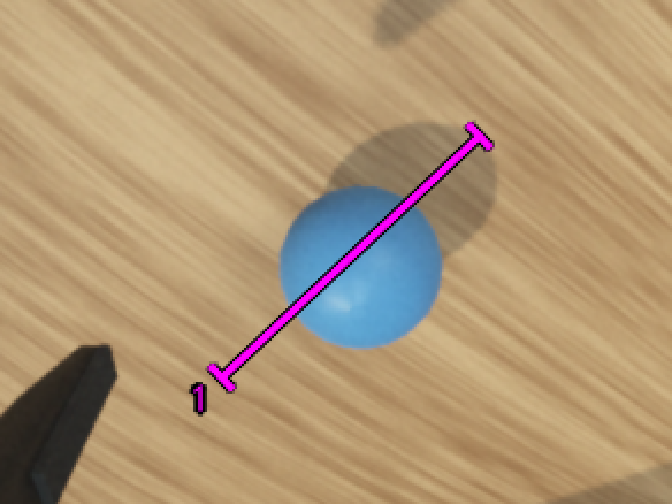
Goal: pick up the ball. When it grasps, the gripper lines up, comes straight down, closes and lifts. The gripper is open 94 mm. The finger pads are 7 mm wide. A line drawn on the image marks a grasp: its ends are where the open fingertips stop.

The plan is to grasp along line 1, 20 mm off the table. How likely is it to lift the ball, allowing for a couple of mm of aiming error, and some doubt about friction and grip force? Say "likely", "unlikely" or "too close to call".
likely
